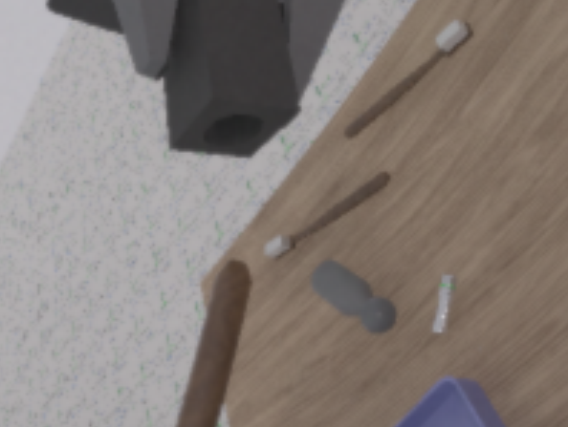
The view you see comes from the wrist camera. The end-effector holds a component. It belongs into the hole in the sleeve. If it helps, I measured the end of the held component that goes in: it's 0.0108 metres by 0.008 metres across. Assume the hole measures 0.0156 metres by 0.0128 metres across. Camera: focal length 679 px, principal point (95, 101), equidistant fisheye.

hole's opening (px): (233, 131)
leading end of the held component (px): (236, 265)
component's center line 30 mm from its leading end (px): (204, 396)
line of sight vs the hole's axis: 63 degrees
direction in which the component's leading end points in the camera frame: [0.30, -0.79, 0.54]
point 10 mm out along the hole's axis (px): (238, 170)
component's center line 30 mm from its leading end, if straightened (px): (248, 401)
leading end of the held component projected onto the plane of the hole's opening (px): (222, 142)

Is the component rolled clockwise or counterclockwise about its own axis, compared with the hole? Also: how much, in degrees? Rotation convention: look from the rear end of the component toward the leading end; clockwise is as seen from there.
Hard to tell from this view: probably between 9 degrees counterclockwise and 37 degrees counterclockwise. I'd look again from closer, or from another side.

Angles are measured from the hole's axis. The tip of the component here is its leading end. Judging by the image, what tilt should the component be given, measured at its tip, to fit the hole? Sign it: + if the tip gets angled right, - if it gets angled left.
-17°

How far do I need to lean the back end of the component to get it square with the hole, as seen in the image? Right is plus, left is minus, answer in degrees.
17°

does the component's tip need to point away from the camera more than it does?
no

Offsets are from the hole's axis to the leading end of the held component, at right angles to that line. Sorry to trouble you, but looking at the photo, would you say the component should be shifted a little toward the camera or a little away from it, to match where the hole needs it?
toward

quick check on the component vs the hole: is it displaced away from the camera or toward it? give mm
away from the camera, 5 mm

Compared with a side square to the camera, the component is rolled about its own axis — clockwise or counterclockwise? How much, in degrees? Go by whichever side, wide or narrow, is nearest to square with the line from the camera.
Hard to tell from this view: probably between 30 degrees clockwise and 2 degrees clockwise. A closer look or another angle would help.
